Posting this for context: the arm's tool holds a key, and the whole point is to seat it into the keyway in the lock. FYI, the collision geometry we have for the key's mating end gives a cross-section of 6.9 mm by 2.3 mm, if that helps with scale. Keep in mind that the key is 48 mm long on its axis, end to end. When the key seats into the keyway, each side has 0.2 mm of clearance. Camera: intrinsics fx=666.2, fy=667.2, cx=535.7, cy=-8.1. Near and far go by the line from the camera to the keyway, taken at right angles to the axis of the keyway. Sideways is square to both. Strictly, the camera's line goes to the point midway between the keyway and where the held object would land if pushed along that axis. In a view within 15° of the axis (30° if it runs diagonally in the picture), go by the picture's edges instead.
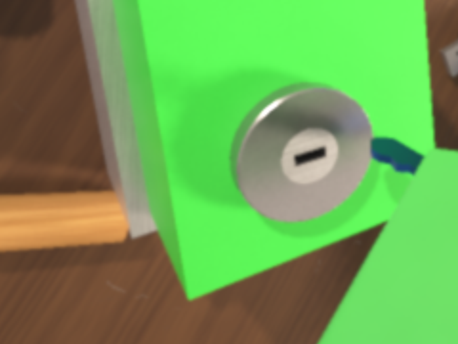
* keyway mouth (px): (310, 156)
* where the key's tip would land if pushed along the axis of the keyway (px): (366, 137)
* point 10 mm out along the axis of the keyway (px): (327, 171)
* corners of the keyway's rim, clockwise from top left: (293, 155), (325, 145), (326, 156), (294, 166)
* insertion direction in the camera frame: [-0.62, -0.15, 0.77]
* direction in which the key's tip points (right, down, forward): [-0.80, -0.29, 0.52]
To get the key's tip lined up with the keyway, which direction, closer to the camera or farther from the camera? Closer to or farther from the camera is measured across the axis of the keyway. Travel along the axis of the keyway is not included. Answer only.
closer
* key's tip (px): (373, 142)
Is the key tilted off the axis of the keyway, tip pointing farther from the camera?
no
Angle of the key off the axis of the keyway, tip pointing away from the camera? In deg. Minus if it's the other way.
-18
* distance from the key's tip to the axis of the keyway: 14 mm
